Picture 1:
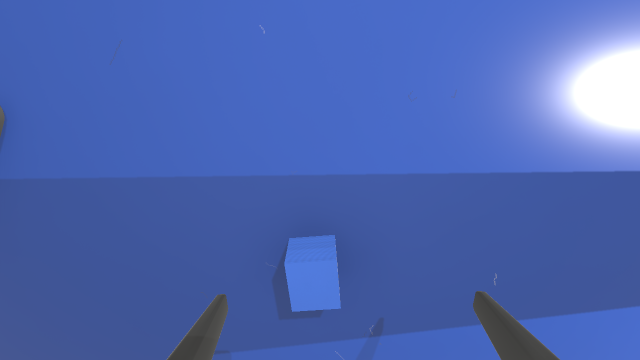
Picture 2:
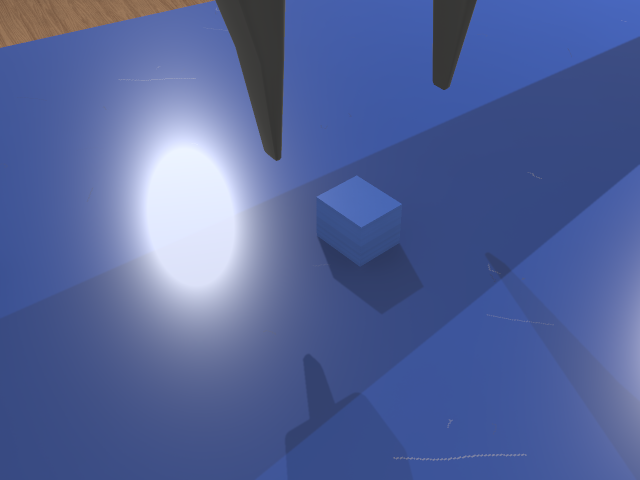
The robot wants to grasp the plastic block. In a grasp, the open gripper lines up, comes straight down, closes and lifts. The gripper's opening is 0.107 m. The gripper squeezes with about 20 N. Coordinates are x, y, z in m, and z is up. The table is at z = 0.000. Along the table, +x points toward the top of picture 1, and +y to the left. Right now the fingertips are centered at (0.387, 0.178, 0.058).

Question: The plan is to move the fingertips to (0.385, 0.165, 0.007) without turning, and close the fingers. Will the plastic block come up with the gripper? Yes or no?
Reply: No

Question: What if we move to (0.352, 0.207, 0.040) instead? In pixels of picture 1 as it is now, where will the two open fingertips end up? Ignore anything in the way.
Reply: (190, 329) and (390, 327)
